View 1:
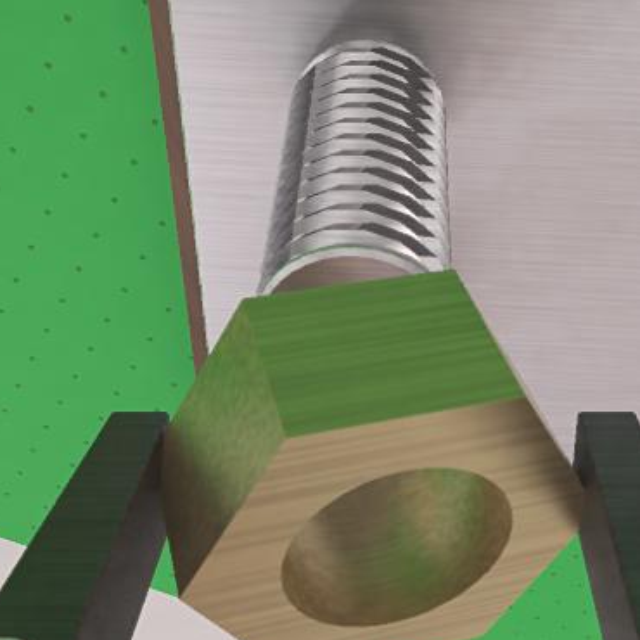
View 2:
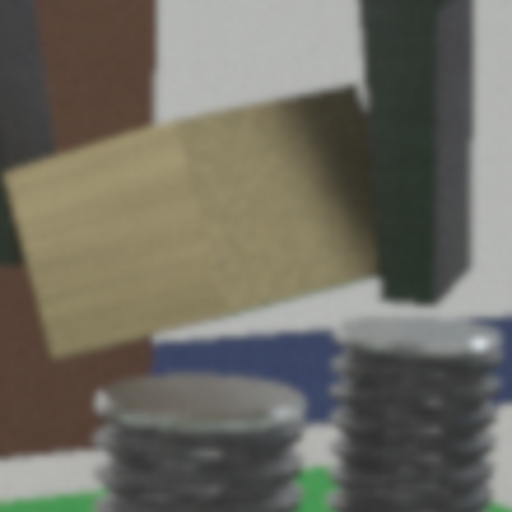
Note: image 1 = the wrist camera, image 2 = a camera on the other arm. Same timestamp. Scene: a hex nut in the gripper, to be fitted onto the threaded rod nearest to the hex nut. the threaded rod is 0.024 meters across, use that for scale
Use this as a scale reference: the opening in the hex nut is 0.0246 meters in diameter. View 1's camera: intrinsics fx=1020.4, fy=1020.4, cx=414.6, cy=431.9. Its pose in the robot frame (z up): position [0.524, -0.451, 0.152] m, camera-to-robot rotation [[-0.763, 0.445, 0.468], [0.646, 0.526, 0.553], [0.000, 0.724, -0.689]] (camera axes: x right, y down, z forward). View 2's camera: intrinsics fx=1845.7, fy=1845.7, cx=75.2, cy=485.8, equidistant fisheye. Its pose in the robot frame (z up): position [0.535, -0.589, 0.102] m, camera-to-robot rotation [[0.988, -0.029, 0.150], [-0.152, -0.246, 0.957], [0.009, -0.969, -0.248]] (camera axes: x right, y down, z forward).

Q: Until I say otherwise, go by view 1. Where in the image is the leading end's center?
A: (348, 417)
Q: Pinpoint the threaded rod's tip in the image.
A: (354, 331)
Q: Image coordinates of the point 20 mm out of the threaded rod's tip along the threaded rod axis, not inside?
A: (346, 459)
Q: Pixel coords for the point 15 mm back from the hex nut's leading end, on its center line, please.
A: (384, 513)
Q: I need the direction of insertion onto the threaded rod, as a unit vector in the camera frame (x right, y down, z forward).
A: [0.00, -0.72, 0.69]
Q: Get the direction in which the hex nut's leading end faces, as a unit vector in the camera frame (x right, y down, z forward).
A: [-0.30, -0.68, 0.66]
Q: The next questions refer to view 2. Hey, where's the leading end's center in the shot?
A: (231, 311)
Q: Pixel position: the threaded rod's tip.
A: (201, 393)
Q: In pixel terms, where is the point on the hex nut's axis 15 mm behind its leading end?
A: (197, 181)
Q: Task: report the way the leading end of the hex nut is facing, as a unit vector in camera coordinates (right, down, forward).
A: [0.25, 0.96, 0.09]
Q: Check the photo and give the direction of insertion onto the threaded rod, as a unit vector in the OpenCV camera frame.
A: [-0.01, 0.97, 0.25]
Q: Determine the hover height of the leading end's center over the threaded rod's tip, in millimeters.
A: 8.4
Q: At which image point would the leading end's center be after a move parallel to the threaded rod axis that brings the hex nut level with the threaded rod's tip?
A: (229, 386)
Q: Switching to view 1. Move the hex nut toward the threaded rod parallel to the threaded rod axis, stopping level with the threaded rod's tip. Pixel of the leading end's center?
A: (351, 367)
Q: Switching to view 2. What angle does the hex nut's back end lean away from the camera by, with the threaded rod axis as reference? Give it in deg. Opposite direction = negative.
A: 8
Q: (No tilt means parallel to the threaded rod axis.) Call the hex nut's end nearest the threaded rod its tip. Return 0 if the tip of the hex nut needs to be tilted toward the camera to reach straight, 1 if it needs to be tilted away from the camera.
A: 1
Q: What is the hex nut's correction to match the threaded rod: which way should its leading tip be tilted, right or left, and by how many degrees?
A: Left, 16 degrees
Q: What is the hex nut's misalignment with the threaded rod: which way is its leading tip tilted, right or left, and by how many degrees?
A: Right, 16 degrees
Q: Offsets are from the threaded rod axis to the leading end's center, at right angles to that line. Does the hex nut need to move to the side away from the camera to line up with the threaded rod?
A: No
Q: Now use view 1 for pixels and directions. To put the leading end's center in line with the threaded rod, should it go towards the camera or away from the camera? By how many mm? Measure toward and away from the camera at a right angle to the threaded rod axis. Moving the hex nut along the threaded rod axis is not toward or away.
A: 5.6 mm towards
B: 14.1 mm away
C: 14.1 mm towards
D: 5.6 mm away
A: A
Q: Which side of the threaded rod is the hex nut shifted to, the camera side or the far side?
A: The far side, 5.6 mm.
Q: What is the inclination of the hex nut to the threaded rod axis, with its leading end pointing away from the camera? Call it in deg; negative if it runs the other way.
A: 2
